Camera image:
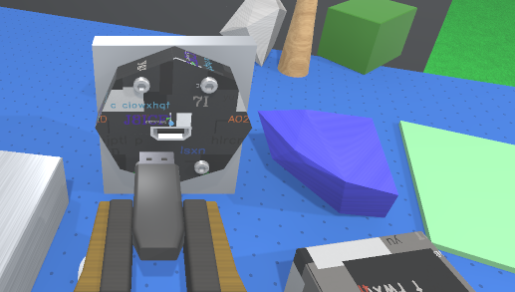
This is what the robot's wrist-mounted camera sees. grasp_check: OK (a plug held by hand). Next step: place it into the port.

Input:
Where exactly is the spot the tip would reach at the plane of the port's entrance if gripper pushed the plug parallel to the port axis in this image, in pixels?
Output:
(156, 149)
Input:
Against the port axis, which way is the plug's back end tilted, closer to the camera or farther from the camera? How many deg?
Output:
0 degrees
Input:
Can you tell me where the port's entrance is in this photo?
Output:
(170, 133)
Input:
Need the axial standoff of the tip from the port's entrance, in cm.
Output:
0.38 cm
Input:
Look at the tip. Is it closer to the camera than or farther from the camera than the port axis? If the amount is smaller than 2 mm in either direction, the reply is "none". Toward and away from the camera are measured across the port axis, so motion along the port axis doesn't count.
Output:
farther
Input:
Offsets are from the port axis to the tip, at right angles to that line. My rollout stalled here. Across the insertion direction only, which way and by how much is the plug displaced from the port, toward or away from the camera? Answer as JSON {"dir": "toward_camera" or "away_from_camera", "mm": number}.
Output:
{"dir": "away_from_camera", "mm": 8.4}
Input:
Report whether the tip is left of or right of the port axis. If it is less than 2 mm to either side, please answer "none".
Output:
left
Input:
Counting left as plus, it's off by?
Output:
6.4 mm
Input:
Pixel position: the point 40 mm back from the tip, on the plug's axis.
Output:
(158, 243)
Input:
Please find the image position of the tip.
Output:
(156, 155)
